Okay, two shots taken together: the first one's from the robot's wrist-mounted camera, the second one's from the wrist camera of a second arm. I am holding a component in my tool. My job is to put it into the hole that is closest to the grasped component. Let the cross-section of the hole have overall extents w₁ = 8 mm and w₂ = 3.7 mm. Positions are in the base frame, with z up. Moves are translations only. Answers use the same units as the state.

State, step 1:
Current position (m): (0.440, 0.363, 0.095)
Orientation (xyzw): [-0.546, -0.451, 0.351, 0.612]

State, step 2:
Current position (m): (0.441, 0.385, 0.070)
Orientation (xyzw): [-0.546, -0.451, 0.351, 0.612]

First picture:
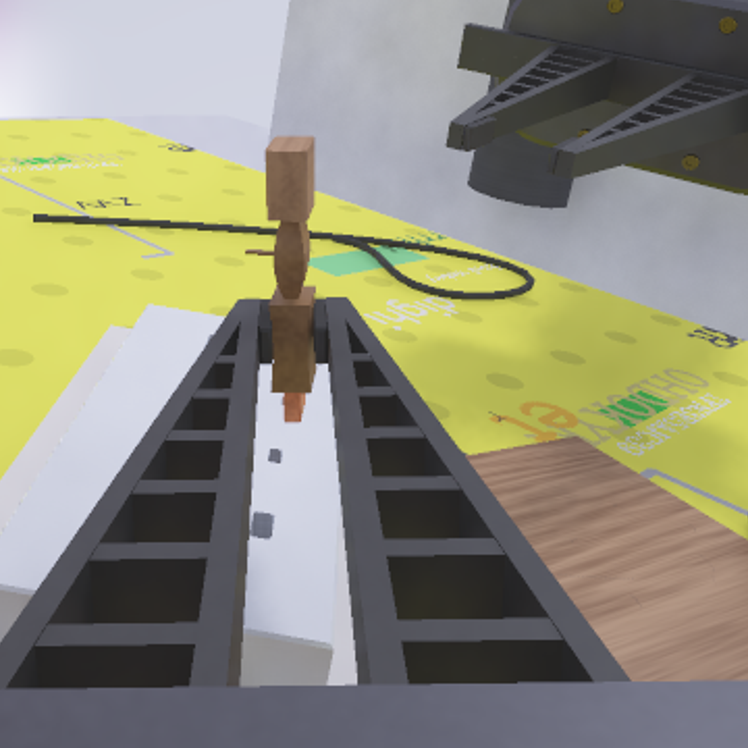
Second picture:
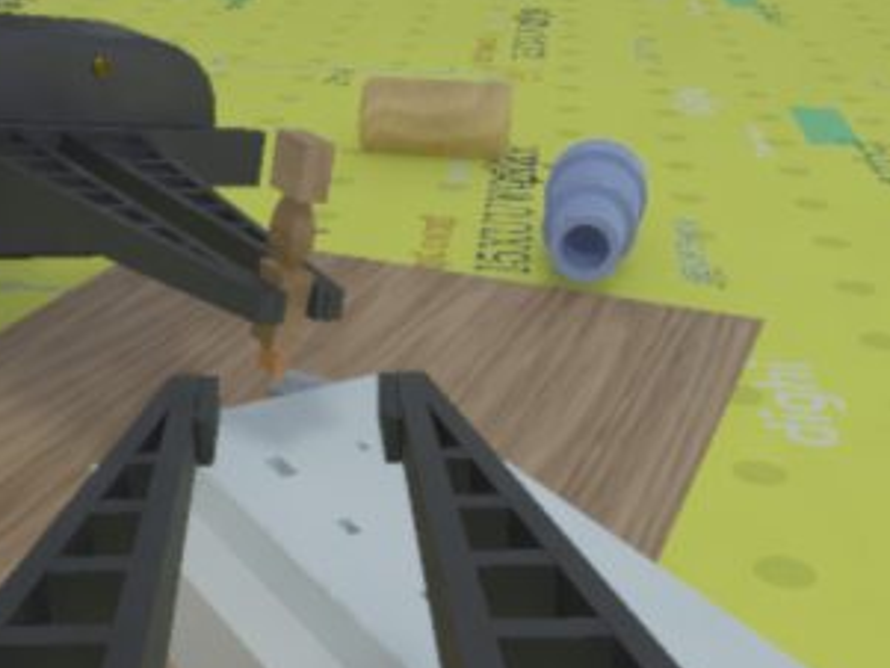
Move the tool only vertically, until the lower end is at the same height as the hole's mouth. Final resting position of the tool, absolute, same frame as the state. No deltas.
(0.441, 0.385, 0.050)
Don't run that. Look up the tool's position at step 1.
(0.440, 0.363, 0.095)
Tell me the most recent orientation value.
[-0.546, -0.451, 0.351, 0.612]
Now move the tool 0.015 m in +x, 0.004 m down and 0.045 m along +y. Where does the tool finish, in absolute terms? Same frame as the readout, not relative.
(0.456, 0.430, 0.066)
